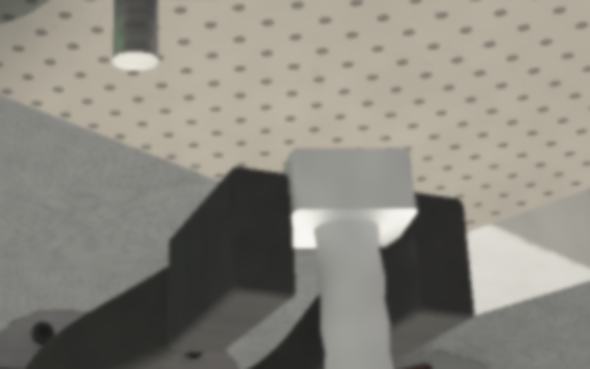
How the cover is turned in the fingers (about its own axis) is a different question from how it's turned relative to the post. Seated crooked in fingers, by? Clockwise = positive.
-14.5°

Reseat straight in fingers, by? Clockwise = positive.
+14.5°

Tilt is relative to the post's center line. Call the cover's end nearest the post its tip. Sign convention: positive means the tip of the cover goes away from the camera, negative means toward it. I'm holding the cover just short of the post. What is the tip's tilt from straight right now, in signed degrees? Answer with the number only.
-1.6

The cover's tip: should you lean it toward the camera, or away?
away

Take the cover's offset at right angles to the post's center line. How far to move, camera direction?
9 mm toward the camera.

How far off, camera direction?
9 mm too far from the camera.

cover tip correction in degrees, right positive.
1.6

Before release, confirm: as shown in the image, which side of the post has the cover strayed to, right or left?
Right
